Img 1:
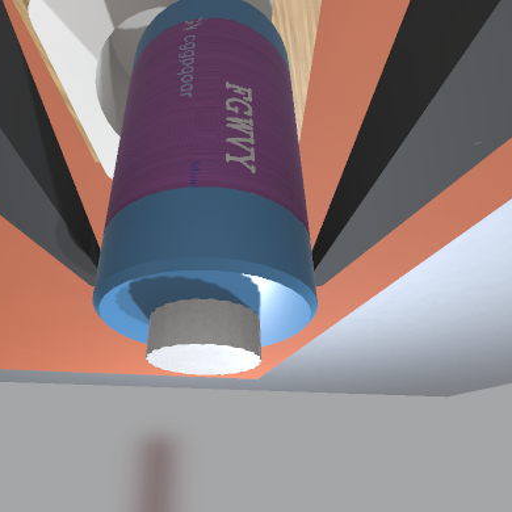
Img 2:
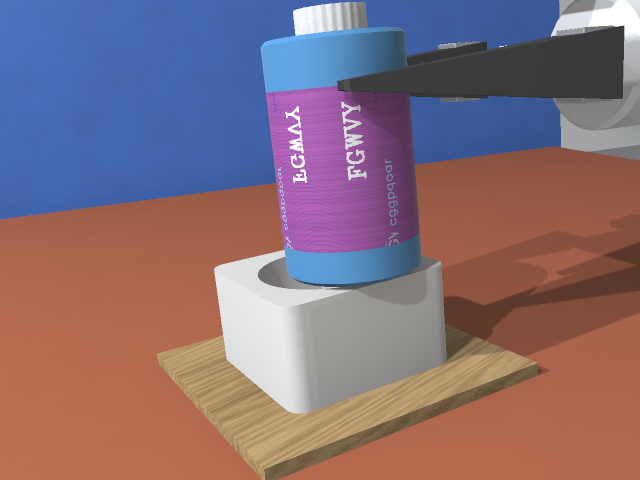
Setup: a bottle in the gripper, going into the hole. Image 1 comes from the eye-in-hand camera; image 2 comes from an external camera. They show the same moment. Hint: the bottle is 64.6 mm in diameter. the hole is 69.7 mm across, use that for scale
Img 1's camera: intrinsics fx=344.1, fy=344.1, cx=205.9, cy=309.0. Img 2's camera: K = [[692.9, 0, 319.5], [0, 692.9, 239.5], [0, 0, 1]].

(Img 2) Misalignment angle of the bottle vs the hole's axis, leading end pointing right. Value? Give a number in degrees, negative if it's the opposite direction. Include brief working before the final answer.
Leading end at (354,267)
50 mm back along its center line: (344,164)
If it were straight, that would be at (345,164)
The difference has a component of 0.8 px left
At about 2.16 px/mm, that's 0.8 / 2.16 = 0.4 mm
Its back end leans asin(0.4 / 50) = 0° that way
So: 0

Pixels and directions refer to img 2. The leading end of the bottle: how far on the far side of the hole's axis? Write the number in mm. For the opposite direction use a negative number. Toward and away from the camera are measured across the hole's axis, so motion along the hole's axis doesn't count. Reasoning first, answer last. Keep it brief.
Img 2: leading end at (354,267), hole at (327,266)
Img 1: leading end at (210,85), hole at (176,101)
Let g be the gap along the axis, d the offset away from img 2's camera, and s the offset to the right in img 2
s ≈ 13.0 mm
In img 2 it looks -1.8 mm out along the axis: 0.96 g + 0.28 d - 0.01 s = -1.8
In img 1 it looks 14.0 mm across the axis (right is positive): -0.96 d + 0.27 s = 14.0
Solving: g = 1.4 mm, d = -10.9 mm
So: -10.9

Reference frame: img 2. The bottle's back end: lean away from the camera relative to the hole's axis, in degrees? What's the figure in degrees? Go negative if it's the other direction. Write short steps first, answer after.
If it were straight, the bottle would be seen about 73° from end-on
It's seen about 75° from end-on
Its back end leans 75 - 73 = 2° farther from the camera, so its leading end points closer to the camera
So: 2

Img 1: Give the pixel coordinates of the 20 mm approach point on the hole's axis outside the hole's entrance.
(175,132)

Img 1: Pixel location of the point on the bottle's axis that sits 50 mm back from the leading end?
(208,175)

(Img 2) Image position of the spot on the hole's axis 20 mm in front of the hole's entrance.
(323,227)

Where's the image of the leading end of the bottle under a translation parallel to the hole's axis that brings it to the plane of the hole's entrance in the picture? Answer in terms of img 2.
(354,270)

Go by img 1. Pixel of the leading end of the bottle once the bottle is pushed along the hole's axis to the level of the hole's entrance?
(210,83)

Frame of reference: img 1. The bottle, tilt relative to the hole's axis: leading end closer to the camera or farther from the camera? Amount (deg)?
0°

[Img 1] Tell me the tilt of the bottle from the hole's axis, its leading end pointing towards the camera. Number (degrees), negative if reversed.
0
